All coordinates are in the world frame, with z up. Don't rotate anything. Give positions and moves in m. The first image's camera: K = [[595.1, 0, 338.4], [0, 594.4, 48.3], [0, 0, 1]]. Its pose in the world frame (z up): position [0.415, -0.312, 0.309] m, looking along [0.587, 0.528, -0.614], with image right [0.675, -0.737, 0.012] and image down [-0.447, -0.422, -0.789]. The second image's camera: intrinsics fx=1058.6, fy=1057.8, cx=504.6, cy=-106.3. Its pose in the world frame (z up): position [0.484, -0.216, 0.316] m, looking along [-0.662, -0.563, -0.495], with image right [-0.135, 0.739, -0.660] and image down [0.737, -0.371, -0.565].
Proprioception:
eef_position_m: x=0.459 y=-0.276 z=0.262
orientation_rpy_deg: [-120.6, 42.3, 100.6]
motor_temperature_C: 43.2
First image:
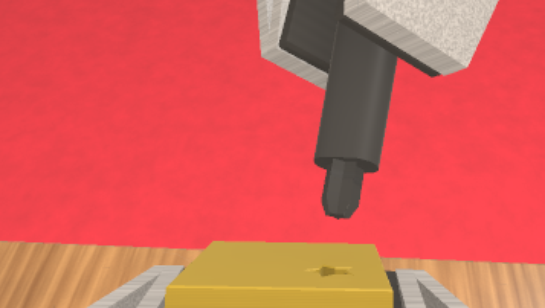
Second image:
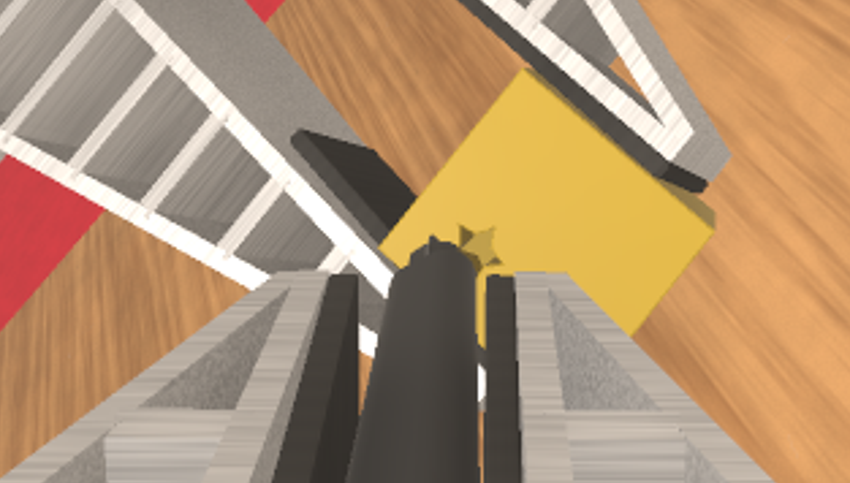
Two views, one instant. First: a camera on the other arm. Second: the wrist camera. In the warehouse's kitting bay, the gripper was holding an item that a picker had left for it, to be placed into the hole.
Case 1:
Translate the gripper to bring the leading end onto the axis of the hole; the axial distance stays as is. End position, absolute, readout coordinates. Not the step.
x=0.460 y=-0.274 z=0.260
